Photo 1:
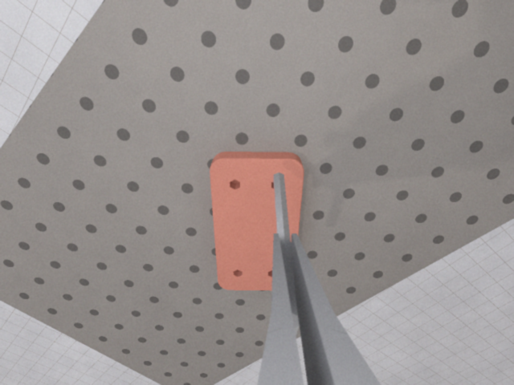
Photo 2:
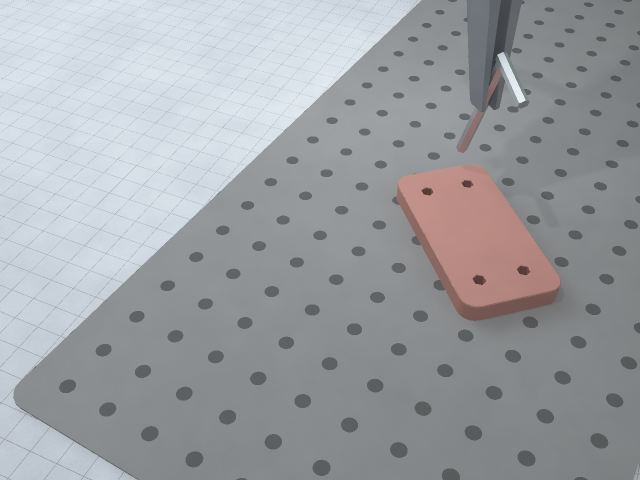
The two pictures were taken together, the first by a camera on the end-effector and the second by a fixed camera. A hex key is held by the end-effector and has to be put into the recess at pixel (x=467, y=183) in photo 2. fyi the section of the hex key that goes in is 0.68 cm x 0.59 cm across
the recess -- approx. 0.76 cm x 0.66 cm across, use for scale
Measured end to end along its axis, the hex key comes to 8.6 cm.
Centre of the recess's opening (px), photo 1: (276, 185)
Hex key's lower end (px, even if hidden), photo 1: (278, 175)
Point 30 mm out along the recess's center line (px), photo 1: (279, 210)
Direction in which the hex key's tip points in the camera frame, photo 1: [-0.01, -0.75, 0.66]
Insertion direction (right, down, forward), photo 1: [0.01, -0.49, 0.87]
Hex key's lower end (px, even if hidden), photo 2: (461, 148)
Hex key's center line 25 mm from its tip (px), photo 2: (472, 125)
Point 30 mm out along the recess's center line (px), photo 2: (474, 145)
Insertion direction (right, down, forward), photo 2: [0.00, 0.72, 0.70]
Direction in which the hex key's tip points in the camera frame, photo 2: [-0.11, 0.46, 0.88]
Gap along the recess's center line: 16.3 mm
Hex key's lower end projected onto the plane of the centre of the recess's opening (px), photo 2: (458, 169)
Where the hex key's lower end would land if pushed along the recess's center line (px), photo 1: (277, 164)
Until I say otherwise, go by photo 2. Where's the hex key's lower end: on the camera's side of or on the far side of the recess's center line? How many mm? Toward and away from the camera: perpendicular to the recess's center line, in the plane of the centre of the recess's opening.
12.9 mm to the far side
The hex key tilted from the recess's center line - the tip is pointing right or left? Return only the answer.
Left
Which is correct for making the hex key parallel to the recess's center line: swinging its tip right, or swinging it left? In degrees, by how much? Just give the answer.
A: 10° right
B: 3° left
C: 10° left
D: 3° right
A
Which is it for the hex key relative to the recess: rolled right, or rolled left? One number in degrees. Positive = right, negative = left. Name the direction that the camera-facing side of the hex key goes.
0
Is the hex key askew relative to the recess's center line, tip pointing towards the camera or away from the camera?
Away
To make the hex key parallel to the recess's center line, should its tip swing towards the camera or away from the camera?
Towards
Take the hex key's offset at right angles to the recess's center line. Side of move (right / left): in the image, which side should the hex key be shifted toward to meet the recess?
Right
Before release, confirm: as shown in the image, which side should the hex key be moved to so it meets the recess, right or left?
Right
